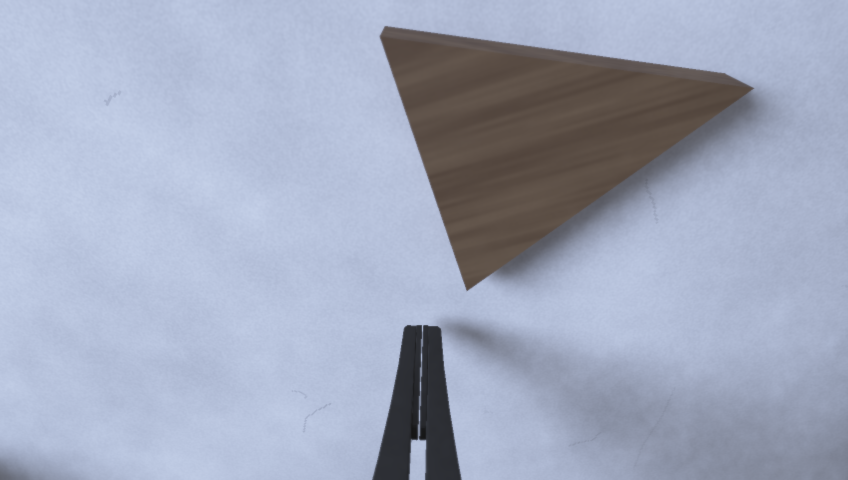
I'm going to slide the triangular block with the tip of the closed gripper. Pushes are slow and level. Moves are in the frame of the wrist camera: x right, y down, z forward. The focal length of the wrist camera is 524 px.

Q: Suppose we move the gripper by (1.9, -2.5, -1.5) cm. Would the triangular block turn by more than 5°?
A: Yes.

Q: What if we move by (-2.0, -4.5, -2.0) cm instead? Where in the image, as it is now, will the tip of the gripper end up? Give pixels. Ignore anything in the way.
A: (334, 151)

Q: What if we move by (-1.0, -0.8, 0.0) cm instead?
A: (384, 299)

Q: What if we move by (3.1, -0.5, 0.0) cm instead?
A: (536, 312)

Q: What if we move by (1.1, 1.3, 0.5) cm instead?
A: (461, 375)
